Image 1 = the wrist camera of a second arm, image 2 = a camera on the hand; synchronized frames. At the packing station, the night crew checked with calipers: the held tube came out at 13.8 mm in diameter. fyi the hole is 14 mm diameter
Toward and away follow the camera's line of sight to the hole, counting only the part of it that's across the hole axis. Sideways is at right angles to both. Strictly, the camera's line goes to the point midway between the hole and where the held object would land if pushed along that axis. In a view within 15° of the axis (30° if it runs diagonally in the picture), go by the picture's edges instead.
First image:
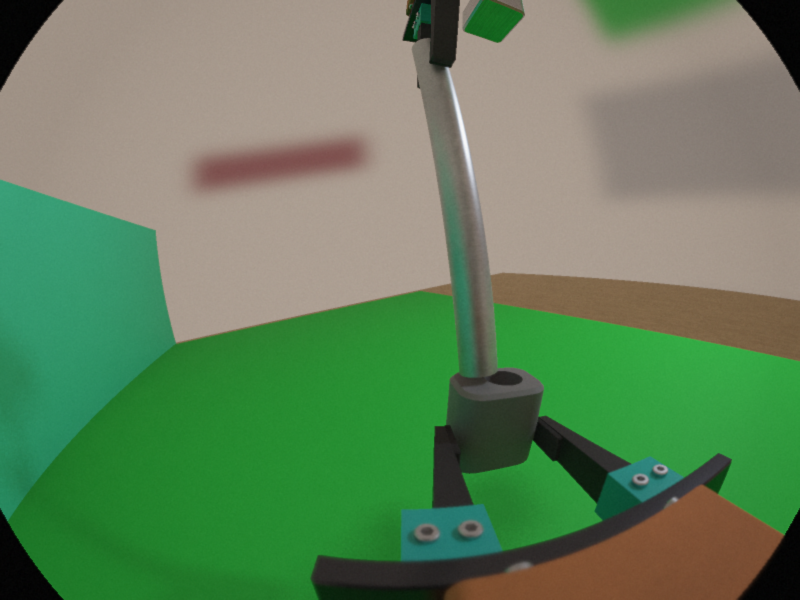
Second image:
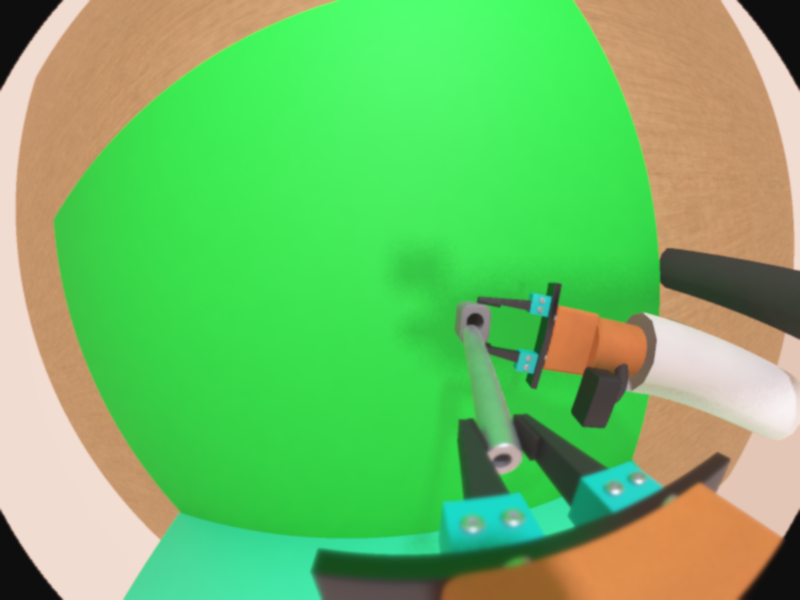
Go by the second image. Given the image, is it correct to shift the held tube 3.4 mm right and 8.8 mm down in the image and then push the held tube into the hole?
Not yet. That move goes the wrong way. Swing the held tube's rear end 6 degrees right and 6 degrees up in the image, pivoting on its tip. Shift the held tube 3.4 mm right and 8.8 mm up in the image. Then slide it straight in.
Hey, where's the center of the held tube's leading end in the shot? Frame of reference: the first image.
[478, 371]
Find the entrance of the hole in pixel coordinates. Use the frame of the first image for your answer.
[503, 377]
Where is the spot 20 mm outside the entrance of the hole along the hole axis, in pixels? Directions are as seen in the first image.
[509, 322]
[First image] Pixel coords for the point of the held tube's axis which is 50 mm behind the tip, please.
[464, 227]
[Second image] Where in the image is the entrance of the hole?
[475, 321]
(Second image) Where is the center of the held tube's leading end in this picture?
[471, 333]
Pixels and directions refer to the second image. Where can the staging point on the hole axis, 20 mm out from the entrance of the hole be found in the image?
[481, 326]
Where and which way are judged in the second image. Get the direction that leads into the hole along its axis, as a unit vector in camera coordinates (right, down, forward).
[0.05, -0.07, 1.00]
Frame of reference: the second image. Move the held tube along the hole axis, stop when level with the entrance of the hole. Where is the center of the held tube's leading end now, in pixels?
[470, 333]
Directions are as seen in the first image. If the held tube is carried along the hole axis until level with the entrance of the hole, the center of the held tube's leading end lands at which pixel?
[477, 377]
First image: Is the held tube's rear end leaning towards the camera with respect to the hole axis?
No
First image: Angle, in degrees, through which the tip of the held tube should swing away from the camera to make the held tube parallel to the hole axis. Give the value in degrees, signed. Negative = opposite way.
+2
